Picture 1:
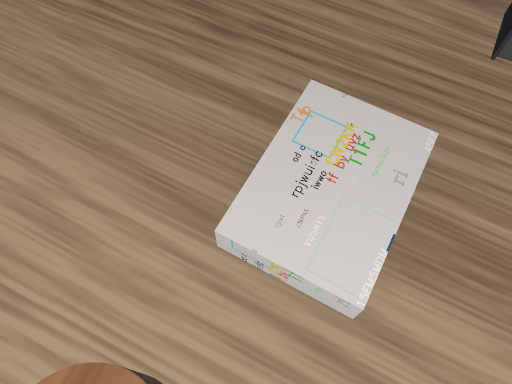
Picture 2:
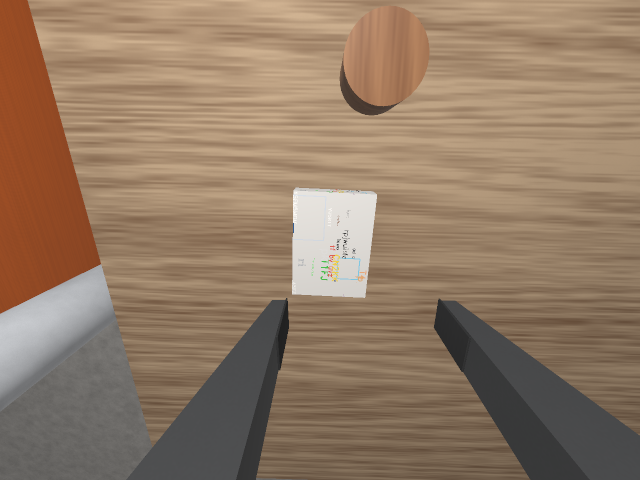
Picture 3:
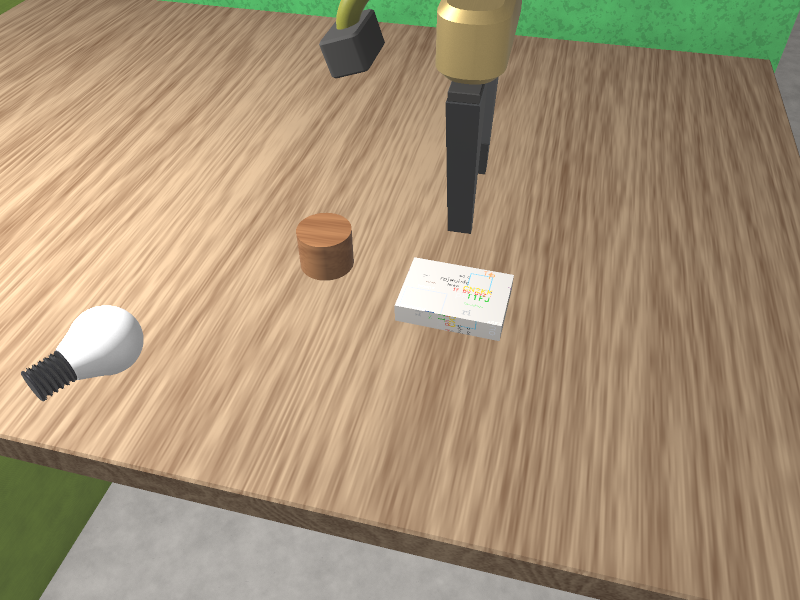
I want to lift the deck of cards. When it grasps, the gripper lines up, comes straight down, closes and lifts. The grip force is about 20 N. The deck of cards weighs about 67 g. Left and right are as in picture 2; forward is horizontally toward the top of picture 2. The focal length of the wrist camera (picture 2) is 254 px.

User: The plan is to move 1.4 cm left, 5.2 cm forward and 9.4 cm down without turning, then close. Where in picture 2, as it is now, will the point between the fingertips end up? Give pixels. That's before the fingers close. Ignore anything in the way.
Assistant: (330, 180)

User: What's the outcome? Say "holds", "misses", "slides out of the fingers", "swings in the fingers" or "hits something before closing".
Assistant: slides out of the fingers

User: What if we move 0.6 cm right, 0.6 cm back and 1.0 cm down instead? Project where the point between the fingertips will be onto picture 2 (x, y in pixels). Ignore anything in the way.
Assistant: (369, 312)

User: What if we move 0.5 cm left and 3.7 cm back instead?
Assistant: (349, 374)

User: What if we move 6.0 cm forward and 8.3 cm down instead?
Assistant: (349, 170)

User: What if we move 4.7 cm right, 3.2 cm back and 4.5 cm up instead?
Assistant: (514, 475)

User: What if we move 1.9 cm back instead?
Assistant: (359, 346)

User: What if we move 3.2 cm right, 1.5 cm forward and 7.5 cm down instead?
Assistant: (392, 235)

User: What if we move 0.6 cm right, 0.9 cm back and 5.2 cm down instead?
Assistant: (359, 278)

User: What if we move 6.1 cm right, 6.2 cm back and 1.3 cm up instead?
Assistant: (480, 437)
